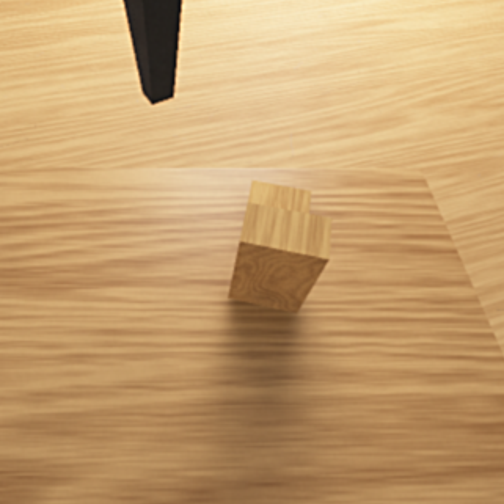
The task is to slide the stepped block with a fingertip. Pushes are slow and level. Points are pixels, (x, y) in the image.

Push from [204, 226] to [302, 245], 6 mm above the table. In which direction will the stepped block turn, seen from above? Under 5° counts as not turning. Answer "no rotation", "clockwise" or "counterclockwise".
clockwise
